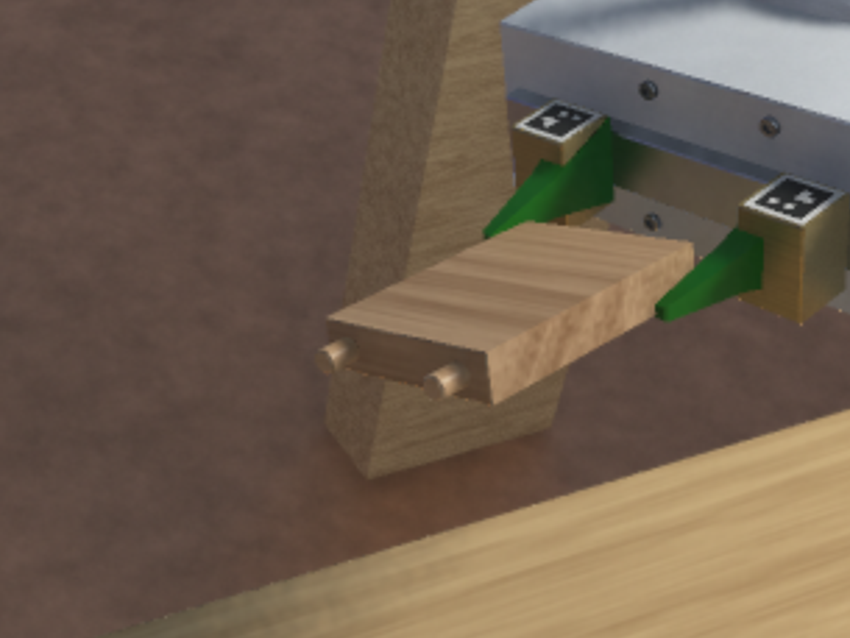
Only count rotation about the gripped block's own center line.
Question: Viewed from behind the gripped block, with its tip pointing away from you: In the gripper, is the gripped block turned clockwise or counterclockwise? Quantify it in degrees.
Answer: clockwise, 12 degrees
